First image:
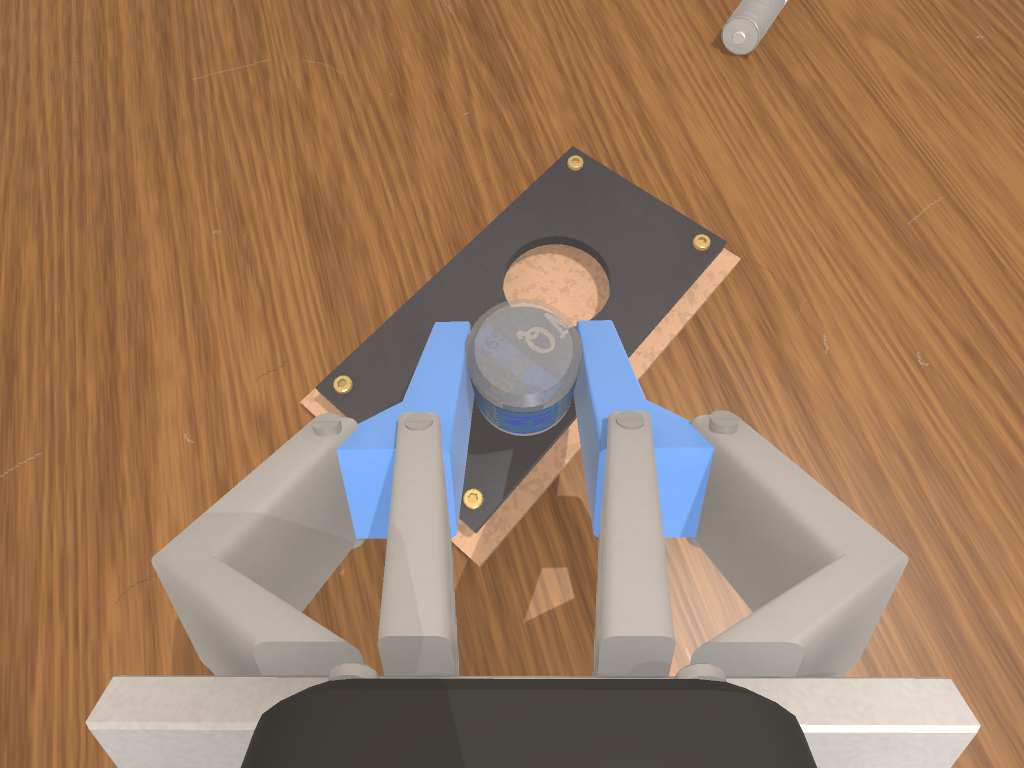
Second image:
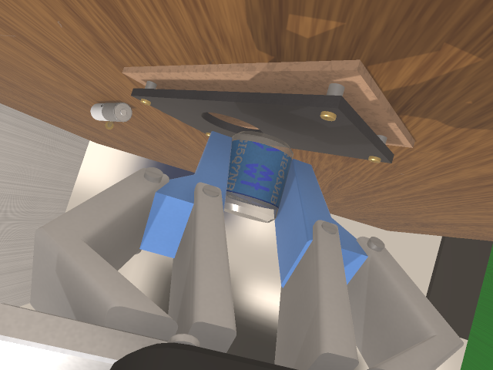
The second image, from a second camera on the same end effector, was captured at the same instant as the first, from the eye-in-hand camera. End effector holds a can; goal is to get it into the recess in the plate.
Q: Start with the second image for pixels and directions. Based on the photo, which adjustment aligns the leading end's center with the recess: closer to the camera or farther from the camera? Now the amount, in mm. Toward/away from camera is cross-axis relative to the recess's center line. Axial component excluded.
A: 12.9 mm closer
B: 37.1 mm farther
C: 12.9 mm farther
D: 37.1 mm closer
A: B
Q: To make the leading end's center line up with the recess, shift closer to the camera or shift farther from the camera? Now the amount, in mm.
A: Farther, 37.1 mm
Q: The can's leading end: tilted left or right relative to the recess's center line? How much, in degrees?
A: Left, 1 degree
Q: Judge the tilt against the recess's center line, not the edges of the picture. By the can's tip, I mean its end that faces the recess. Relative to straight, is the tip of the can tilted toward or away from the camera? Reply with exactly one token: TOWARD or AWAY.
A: AWAY
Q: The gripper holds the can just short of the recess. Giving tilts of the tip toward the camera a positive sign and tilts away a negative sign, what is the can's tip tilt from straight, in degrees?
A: -5°
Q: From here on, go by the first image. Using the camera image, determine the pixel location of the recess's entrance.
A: [556, 280]
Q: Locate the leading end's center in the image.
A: [523, 390]
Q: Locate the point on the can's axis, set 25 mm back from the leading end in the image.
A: [523, 354]
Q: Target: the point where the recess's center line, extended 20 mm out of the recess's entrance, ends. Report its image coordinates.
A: [560, 238]
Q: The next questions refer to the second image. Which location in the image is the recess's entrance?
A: [232, 125]
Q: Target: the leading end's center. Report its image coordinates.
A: [263, 141]
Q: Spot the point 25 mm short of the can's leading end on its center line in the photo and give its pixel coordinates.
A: [245, 204]
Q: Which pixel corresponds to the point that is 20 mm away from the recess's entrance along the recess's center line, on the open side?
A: [219, 164]
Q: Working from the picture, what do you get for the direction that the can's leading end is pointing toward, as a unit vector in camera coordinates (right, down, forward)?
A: [0.28, -0.95, 0.15]
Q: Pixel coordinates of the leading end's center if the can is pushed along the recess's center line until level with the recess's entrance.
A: [271, 116]
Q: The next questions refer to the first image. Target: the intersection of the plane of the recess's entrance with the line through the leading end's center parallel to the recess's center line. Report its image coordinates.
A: [523, 405]
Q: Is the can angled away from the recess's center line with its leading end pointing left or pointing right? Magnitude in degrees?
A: 0 degrees
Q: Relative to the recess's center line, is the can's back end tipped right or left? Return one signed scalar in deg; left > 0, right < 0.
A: 0
